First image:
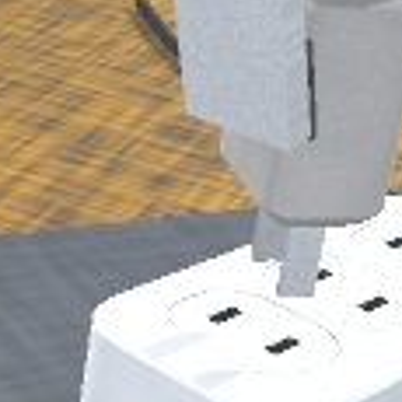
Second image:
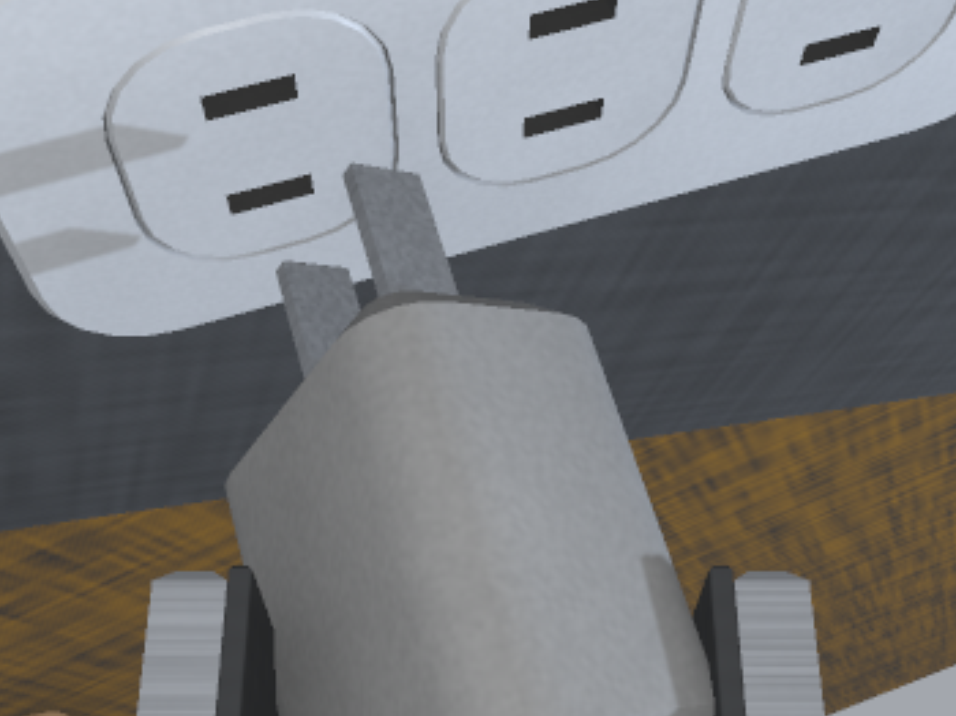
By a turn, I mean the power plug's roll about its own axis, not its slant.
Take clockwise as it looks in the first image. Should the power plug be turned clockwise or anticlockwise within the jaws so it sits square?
Anticlockwise
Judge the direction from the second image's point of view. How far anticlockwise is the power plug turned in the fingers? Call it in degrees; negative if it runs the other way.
-32
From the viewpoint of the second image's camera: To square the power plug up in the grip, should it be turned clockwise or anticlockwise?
Anticlockwise
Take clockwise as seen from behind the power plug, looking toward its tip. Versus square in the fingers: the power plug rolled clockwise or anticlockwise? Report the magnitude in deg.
32° clockwise
